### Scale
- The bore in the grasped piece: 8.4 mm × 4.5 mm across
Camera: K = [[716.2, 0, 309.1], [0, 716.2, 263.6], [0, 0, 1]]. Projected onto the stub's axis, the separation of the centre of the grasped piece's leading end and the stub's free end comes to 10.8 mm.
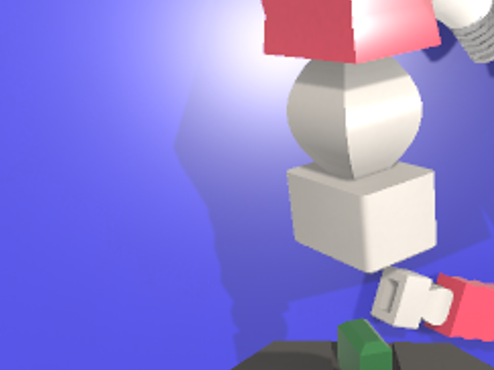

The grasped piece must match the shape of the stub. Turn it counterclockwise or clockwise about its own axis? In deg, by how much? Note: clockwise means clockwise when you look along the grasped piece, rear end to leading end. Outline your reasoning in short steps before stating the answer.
Across its leading end, its midline runs from (328, 257) to (396, 231)
Matched to the stub, that would run from (321, 253) to (404, 235)
So it's rolled about 19° counterclockwise
=> clockwise, 19 deg
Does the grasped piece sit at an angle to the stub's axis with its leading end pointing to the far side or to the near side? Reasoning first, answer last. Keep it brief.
If it were straight, the grasped piece would be seen about 69° from end-on
It's seen about 67° from end-on
Its rear end leans 69 - 67 = 2° to the near side, so its leading end points to the far side
=> far side
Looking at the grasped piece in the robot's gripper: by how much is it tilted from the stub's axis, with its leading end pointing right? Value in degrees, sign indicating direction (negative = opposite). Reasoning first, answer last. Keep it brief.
Leading end at (363, 243)
20 mm back along its center line: (348, 60)
If it were straight, that would be at (364, 58)
The difference has a component of 15.2 px left
At about 10.0 px/mm, that's 15.2 / 10.0 = 1.5 mm
Its rear end leans asin(1.5 / 20) = 4° that way, so its leading end points right
=> +4
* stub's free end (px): (364, 330)
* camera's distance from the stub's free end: 8.4 cm
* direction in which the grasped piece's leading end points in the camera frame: [0.10, 0.91, 0.41]
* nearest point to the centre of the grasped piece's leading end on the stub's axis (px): (364, 244)
